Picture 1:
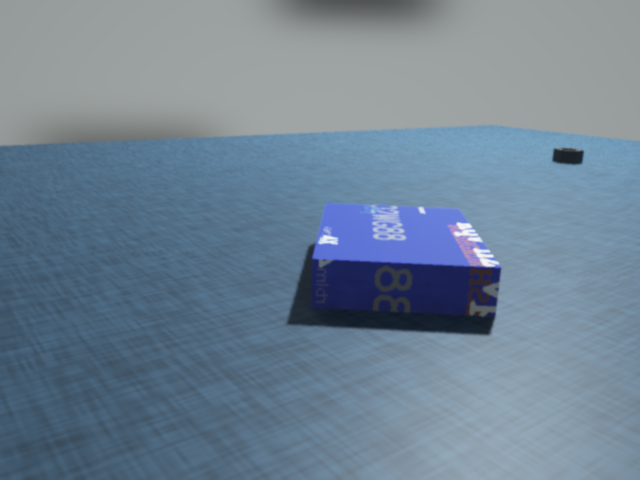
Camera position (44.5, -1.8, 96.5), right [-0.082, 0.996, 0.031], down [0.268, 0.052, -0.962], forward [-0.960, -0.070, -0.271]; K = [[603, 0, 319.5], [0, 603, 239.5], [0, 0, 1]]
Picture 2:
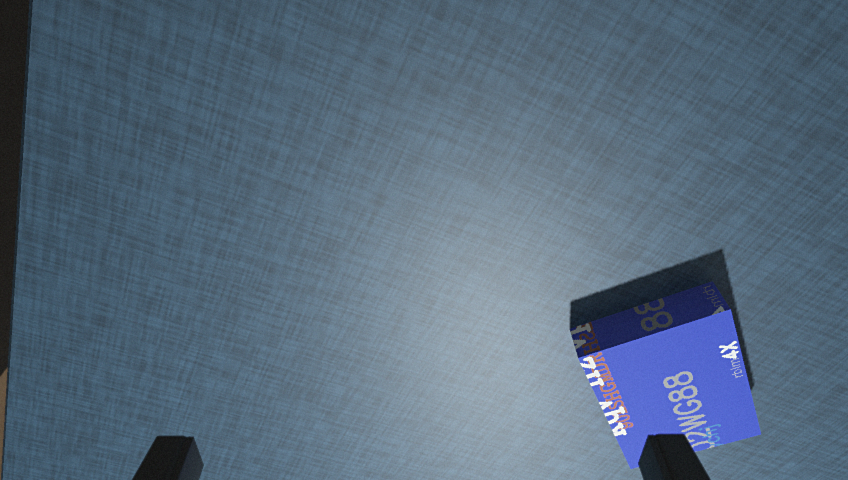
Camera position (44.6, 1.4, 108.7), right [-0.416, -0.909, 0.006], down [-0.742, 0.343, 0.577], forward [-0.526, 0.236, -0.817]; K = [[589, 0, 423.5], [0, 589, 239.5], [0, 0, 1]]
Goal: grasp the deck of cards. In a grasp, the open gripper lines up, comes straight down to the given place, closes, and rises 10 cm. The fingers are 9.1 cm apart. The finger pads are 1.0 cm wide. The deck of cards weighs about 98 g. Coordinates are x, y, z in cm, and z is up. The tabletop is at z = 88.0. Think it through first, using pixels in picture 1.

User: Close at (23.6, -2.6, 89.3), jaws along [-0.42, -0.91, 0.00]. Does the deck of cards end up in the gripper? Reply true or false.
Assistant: Open fingertips: (238, 254) and (460, 301)
Their height above the table: 1.3 cm
Way in: clear.
The fingers overlap it by 0.6 cm from their tips.
They meet a corner or a slope.
That's too steep for friction to hold.
Answer: false
